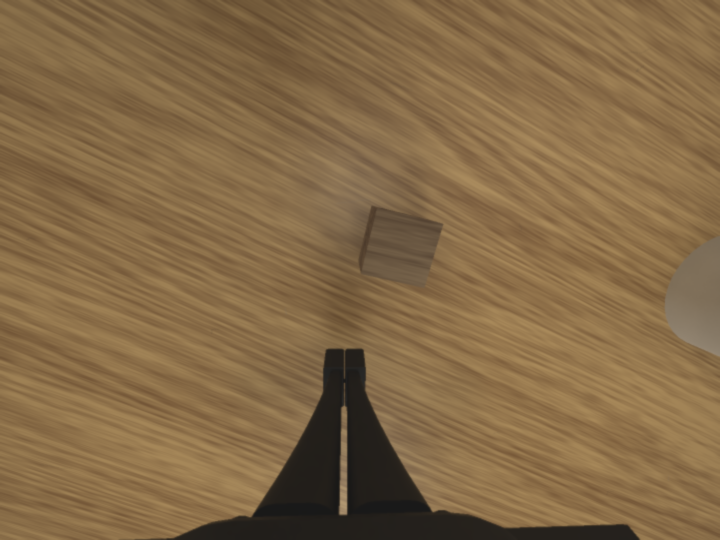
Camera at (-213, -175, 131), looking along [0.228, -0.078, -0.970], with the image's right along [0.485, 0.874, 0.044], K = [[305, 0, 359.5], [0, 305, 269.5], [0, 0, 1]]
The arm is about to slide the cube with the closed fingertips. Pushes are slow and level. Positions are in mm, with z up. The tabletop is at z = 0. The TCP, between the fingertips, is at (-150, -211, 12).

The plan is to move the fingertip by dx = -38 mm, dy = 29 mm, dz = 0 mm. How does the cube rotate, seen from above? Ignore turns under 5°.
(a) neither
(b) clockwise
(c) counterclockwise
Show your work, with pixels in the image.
The push goes from (344, 366) to (360, 259).
In the image, it goes mostly up.
The center of mass is at (396, 244).
The push's line passes left of the center of mass.
Pushing up, left of the center of mass, turns it clockwise.
Answer: b
